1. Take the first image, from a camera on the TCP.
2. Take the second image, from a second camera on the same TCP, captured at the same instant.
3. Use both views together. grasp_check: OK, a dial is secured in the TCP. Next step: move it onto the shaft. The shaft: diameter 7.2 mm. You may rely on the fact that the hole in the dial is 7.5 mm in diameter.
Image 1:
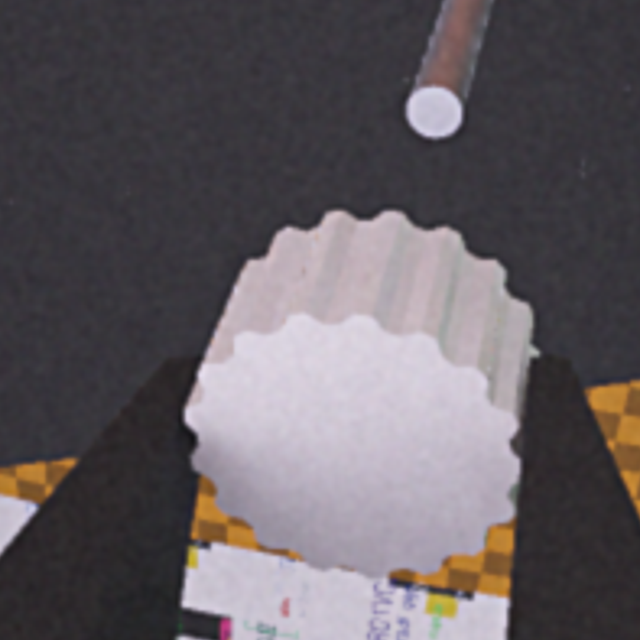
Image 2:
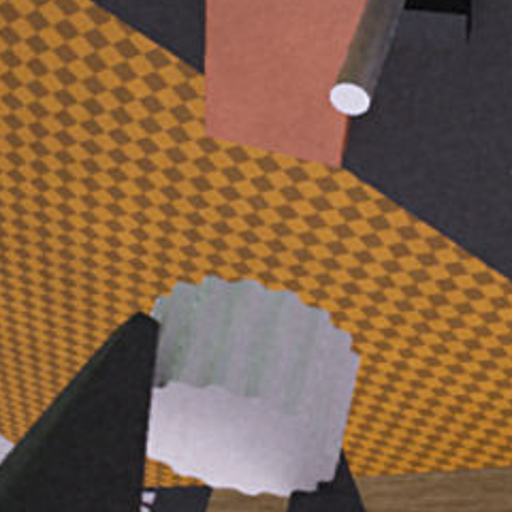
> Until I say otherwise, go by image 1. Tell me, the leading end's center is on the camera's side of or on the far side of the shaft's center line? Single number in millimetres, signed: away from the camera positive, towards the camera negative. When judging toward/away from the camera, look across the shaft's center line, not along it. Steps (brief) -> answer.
Image 1: leading end at [382, 345], shaft at [434, 112]
Image 2: leading end at [254, 343], shaft at [349, 99]
Let g be the gap along the axis, d the offset away from image 1's camera, and s the offset to the right in image 1
s ≈ 1.6 mm
In image 1 it looks 23.3 mm out along the axis: 0.44 g + 0.9 d - 0.01 s = 23.3
In image 2 it looks 37.5 mm out along the axis: 0.7 g - 0.46 d - 0.55 s = 37.5
Solving: g = 54.4 mm, d = -0.7 mm
So: -0.7
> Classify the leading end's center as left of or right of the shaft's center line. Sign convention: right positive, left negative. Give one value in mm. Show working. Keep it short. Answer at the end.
Leading end at [382, 345], shaft at [434, 112]
Gap along the axis ≈ 54.3 mm
Pushed straight on, it lands at [447, 110]
Its miss has a component of 12.0 px right
Scale that way ≈ 7.66 px/mm
Offset = 12.0 / 7.66 = 1.6 mm
So: 1.6
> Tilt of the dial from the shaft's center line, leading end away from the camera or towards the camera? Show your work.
Leading end at [382, 345]
10 mm back along its center line: [365, 409]
If it were straight, that would be at [366, 406]
The difference has a component of 3.4 px away from the camera
At about 8.51 px/mm, that's 3.4 / 8.51 = 0.4 mm
Its tail end leans asin(0.4 / 10) = 2° that way, so its leading end points towards the camera
So: towards
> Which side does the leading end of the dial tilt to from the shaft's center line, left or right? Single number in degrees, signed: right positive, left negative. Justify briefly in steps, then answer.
Leading end at [382, 345]
10 mm back along its center line: [365, 409]
If it were straight, that would be at [366, 406]
The difference has a component of 0.2 px left
At about 10.78 px/mm, that's 0.2 / 10.78 = 0.0 mm
Its tail end leans asin(0.0 / 10) = 0° that way
So: 0
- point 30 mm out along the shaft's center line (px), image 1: [400, 225]
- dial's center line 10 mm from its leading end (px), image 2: [236, 402]
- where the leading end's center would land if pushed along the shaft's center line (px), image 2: [342, 93]
